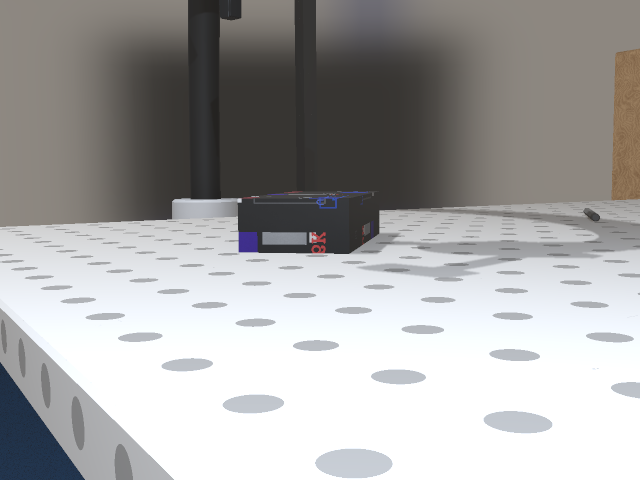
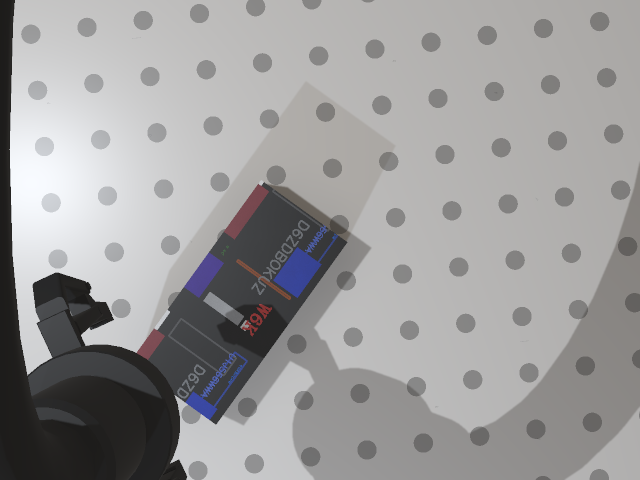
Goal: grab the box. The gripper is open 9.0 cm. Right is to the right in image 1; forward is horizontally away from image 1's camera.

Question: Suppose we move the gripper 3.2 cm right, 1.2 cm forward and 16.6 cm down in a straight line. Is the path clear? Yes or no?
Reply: No
